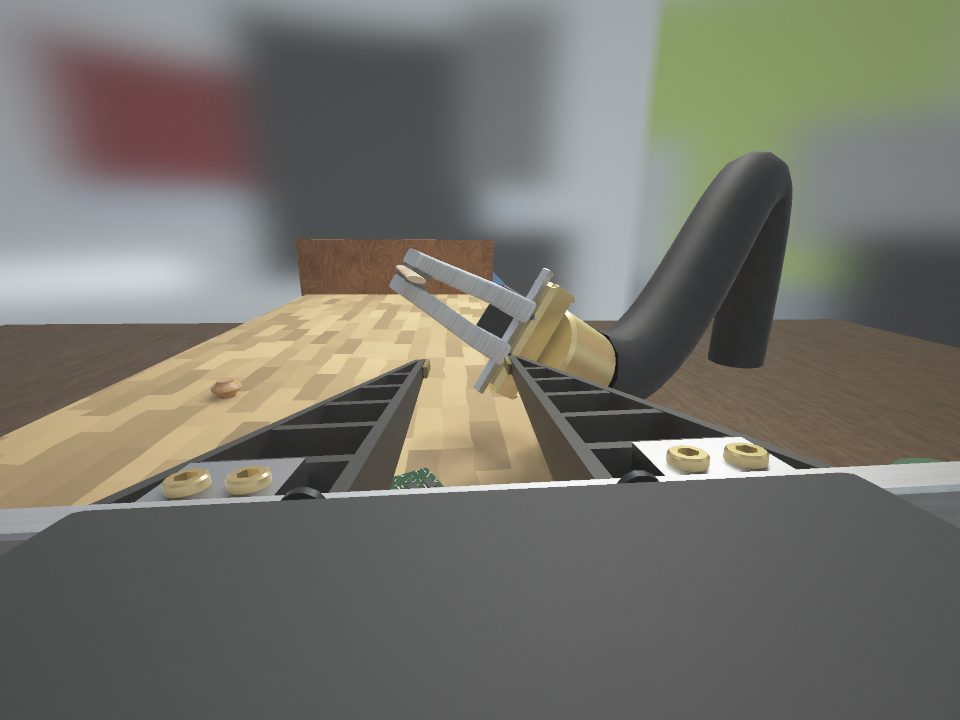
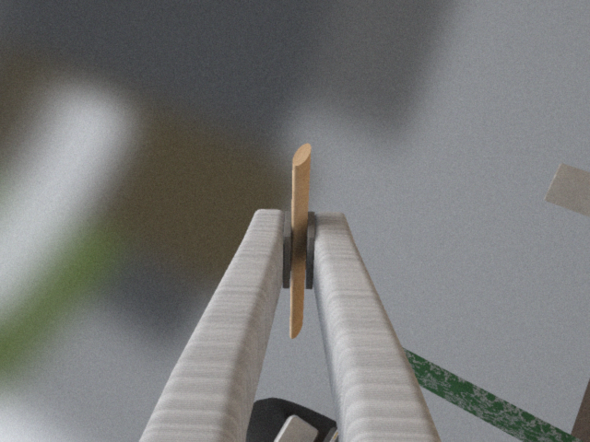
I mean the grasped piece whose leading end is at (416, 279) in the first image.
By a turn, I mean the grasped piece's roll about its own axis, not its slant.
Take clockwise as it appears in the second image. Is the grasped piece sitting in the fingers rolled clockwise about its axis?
yes
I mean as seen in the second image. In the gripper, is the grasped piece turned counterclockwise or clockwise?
clockwise
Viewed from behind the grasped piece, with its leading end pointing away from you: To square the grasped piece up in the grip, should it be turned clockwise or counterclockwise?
counterclockwise
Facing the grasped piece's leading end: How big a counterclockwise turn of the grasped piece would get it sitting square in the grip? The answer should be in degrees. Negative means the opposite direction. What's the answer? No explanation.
-19
